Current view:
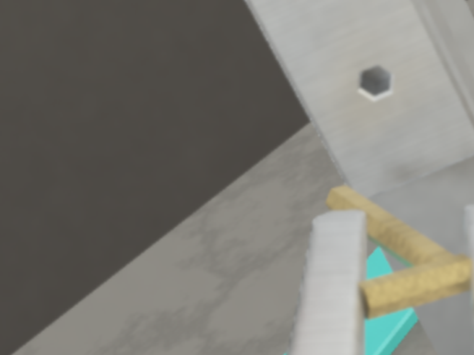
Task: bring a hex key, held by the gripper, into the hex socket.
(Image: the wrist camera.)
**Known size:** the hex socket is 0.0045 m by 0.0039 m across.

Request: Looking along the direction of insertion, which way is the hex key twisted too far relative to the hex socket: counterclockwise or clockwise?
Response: clockwise

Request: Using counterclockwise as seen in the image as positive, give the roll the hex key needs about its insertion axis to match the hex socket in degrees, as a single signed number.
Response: 23

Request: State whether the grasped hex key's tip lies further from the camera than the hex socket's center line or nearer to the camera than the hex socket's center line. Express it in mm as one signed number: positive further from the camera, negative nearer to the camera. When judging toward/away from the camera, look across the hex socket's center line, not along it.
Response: 11.9

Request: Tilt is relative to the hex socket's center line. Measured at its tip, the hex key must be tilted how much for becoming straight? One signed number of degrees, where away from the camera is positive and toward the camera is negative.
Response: -14°

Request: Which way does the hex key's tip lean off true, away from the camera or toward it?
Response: Away

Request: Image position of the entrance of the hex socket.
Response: [375, 82]

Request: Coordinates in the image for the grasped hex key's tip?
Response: [338, 199]

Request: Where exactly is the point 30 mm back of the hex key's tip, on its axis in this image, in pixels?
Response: [448, 273]

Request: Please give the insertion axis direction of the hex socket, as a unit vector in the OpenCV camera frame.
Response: [-0.06, -0.35, 0.94]

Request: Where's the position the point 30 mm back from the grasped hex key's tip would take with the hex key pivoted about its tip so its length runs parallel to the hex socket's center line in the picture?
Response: [329, 339]

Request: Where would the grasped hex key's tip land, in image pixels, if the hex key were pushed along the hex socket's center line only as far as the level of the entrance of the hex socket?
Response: [341, 161]

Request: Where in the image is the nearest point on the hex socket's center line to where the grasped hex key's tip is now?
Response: [375, 117]
